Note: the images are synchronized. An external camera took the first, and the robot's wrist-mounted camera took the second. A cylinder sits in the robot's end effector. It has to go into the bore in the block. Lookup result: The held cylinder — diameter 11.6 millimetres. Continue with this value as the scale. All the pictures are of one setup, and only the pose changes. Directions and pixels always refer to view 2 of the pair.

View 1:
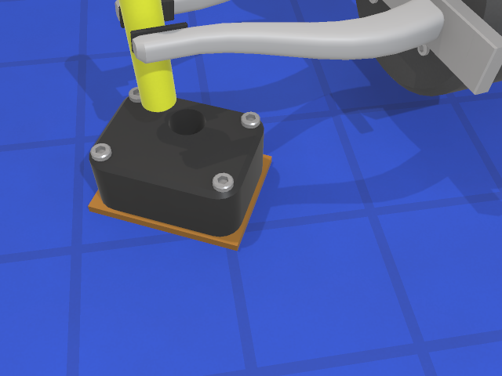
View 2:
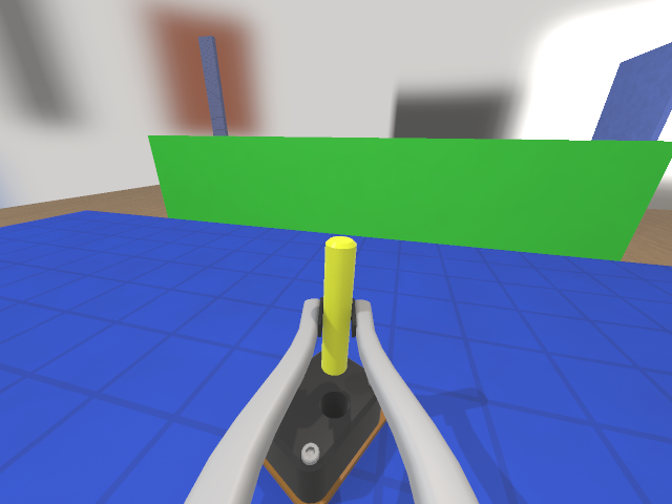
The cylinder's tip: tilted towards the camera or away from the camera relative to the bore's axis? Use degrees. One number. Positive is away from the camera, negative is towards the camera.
-1
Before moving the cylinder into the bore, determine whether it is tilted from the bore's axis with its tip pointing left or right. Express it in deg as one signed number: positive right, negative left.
-2
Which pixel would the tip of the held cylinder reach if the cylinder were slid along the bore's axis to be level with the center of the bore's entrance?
[333, 387]
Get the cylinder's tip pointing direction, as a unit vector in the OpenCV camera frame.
[-0.05, 0.92, 0.38]

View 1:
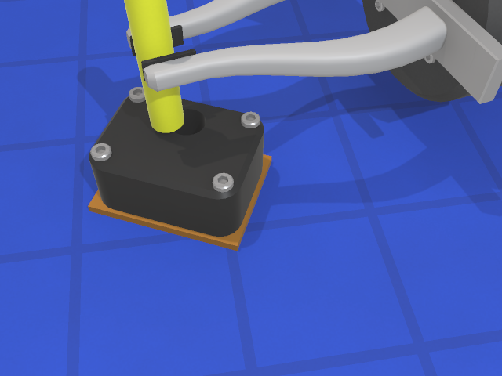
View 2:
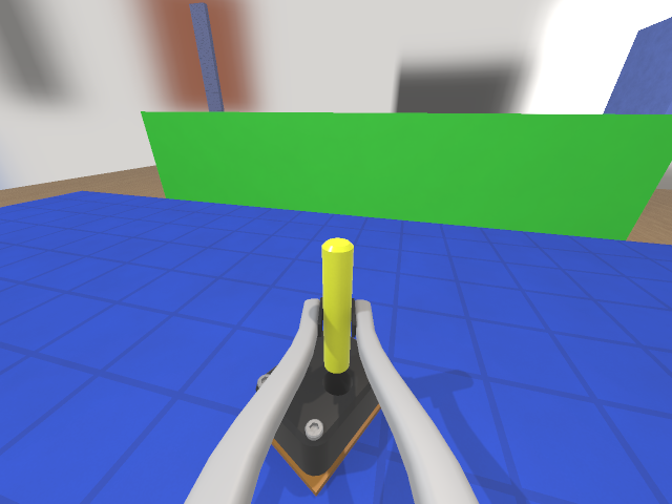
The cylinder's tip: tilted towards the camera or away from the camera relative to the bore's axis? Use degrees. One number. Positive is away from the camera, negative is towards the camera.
-2
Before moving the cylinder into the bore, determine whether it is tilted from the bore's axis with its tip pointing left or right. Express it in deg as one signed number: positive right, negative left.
0
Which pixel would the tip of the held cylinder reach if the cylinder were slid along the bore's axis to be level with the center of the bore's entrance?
[336, 368]
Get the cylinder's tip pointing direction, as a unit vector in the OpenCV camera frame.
[-0.01, 0.90, 0.43]

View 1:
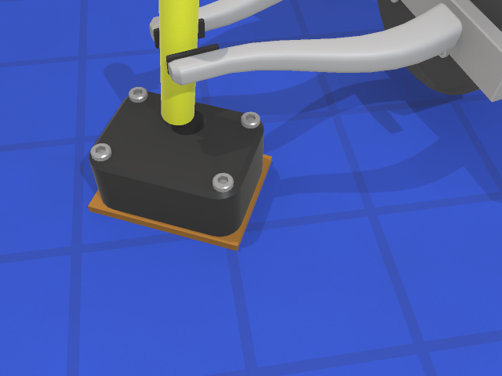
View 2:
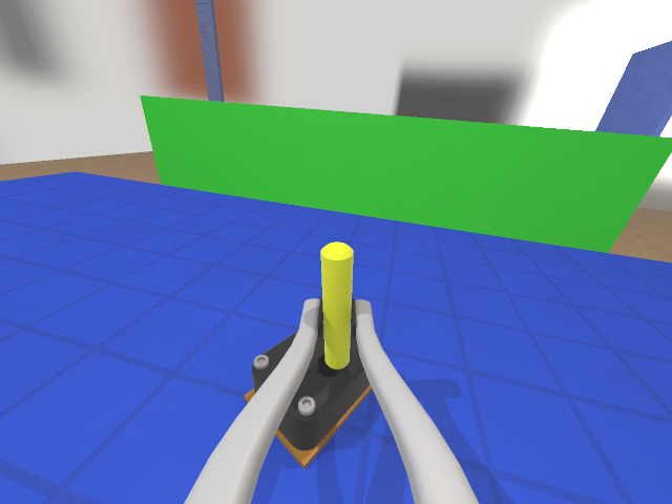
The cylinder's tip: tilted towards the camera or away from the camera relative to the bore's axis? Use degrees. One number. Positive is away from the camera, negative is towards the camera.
4
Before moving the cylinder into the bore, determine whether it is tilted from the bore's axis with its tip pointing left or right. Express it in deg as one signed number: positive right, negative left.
4
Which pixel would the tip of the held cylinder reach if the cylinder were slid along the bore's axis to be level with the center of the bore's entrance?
[337, 361]
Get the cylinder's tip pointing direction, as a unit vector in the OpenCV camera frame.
[0.00, 0.85, 0.53]

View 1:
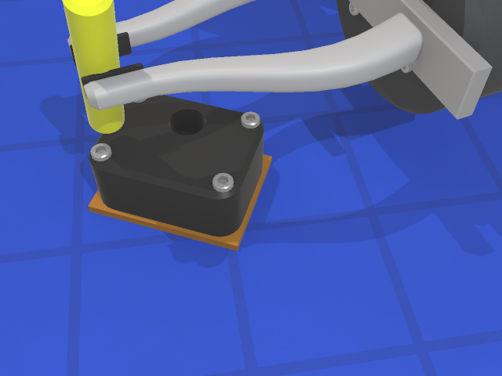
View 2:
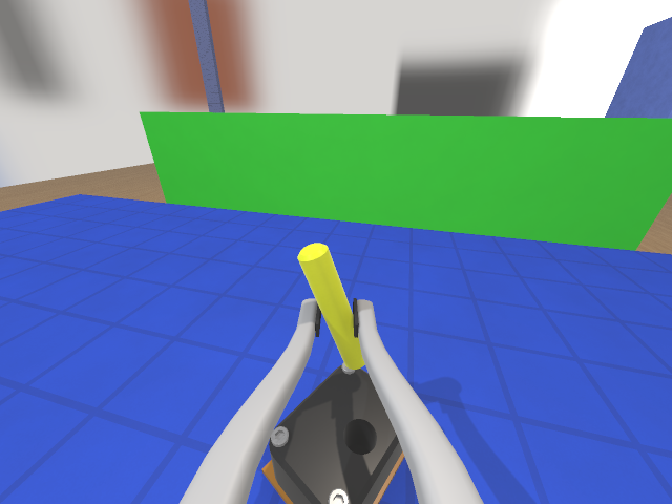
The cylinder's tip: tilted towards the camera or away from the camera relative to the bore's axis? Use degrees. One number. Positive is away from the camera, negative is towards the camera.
4
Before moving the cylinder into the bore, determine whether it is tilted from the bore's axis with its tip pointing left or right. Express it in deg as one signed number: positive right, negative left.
18
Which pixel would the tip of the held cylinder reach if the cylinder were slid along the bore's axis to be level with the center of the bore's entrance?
[355, 376]
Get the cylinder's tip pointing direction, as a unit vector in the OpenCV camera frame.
[0.30, 0.83, 0.46]

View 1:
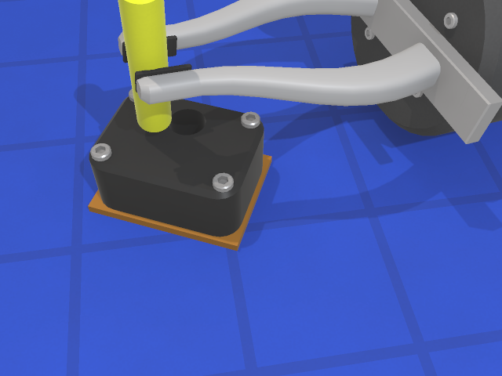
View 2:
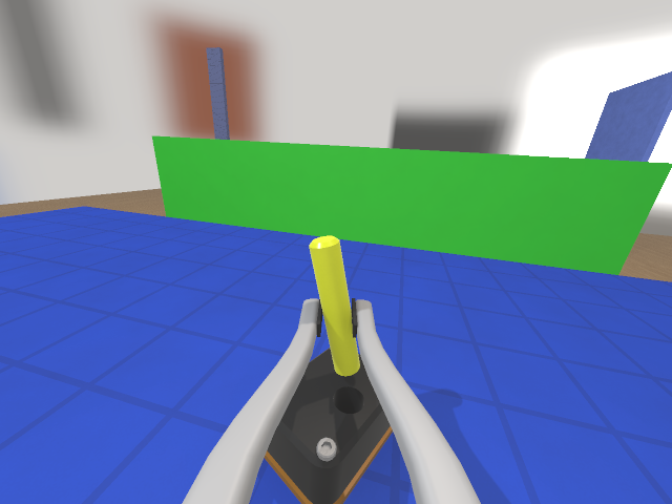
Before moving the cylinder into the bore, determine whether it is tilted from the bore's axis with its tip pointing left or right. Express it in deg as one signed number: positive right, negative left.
13
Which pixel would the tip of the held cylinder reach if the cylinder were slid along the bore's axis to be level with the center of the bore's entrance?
[346, 377]
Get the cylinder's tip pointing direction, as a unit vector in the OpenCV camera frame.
[0.16, 0.93, 0.34]
